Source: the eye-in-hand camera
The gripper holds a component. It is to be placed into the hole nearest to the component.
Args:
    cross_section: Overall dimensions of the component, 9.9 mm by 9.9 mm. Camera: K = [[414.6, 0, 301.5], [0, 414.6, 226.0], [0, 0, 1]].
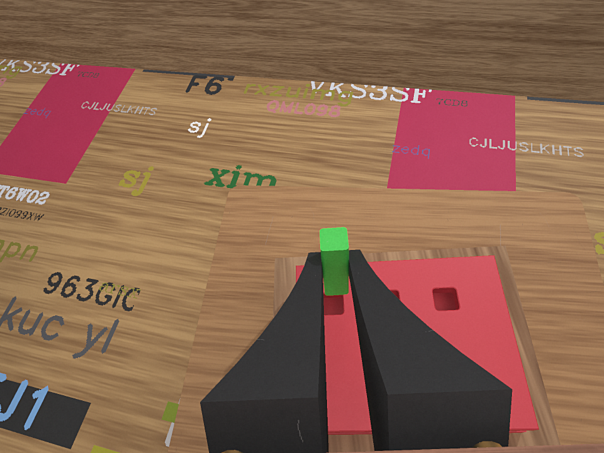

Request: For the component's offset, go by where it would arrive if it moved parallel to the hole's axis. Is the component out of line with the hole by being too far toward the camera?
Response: No

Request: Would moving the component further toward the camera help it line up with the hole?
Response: Yes

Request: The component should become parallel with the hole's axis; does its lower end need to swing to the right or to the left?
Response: Right

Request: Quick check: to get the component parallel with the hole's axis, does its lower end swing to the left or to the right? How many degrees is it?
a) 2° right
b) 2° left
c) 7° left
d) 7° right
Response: a

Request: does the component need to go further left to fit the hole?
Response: yes

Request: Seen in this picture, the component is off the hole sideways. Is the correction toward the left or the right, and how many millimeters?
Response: Toward the left, 2.9 mm

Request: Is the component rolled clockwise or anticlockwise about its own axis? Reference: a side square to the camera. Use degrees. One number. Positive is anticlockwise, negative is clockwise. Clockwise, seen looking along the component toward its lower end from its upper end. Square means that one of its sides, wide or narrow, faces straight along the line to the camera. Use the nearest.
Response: +1

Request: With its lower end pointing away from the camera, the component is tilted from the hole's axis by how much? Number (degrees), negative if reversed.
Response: -8

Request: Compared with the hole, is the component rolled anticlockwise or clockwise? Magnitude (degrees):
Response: Anticlockwise, 2°

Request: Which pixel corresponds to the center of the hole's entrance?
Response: (332, 303)

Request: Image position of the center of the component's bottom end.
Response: (336, 284)

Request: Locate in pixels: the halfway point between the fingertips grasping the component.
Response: (334, 260)

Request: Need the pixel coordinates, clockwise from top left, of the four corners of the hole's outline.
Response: (320, 293), (342, 292), (343, 314), (321, 315)

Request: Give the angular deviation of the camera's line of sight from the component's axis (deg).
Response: 30°

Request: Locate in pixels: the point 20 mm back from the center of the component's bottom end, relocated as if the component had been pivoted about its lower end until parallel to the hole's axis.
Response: (333, 264)

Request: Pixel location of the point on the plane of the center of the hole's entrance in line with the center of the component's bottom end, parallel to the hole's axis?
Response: (338, 299)

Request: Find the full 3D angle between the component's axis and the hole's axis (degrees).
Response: 8°
